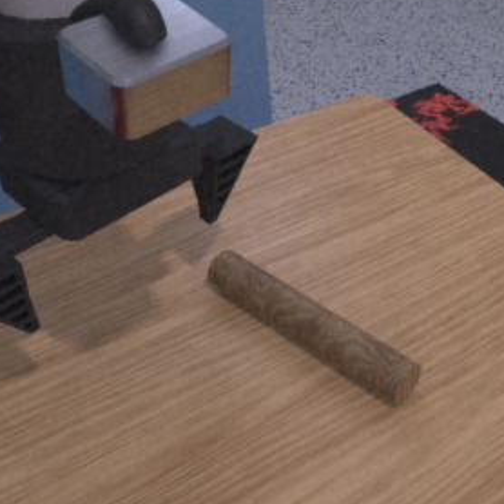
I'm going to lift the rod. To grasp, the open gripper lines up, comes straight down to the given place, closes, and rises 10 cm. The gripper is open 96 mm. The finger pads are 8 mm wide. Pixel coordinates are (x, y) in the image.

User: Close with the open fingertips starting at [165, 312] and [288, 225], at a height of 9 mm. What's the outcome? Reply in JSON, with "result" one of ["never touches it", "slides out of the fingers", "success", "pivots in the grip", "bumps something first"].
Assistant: {"result": "success"}
